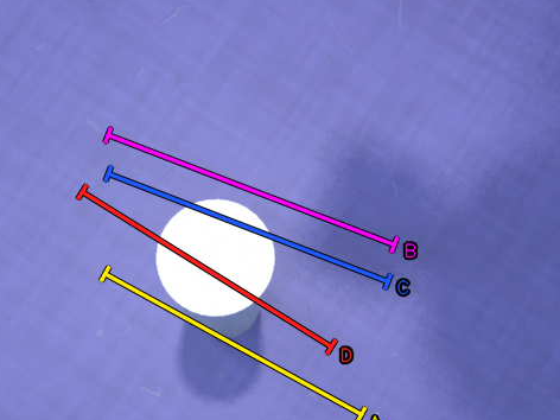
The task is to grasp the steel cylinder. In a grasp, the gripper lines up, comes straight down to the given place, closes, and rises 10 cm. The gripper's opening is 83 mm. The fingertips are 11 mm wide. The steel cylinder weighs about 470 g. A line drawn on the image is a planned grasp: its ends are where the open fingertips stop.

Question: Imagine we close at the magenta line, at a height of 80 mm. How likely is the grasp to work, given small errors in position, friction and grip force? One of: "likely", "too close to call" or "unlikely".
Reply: unlikely
